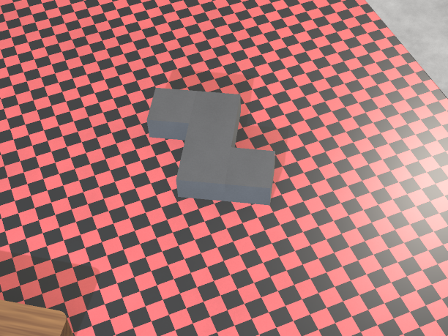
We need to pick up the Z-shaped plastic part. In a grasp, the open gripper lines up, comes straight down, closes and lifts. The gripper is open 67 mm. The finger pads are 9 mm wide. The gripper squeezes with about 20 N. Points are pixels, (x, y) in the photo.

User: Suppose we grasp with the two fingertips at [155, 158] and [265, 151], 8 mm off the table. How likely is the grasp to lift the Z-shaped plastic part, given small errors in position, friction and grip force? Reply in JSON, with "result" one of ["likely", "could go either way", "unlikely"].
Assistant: {"result": "could go either way"}
